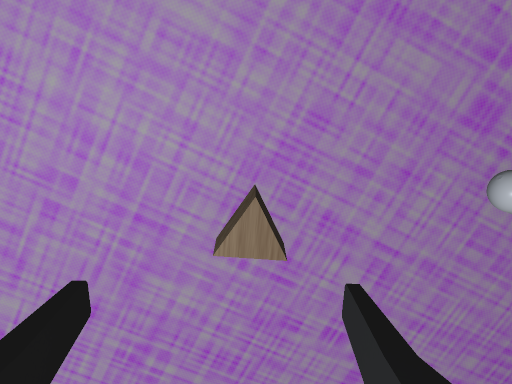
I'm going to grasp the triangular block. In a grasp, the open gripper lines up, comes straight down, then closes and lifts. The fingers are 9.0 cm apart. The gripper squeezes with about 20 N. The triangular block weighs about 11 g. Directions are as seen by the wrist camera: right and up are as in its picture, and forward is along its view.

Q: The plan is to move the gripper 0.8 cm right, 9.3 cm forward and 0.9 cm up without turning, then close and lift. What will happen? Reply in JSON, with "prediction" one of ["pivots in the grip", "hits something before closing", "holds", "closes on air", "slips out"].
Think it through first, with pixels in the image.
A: Open fingertips: (170, 237) and (320, 240)
Their height above the table: 0.4 cm
Way in: clear.
The fingers overlap it by 2.0 cm from their tips.
Width at the pads: 4.0 cm
Once gripped, the pads press on it head-on.
Weight: about 11 g
Center of mass: (251, 229), 1.0 cm horizontally from the middle of where it's gripped
The pads can hold that.
Answer: {"prediction": "holds"}
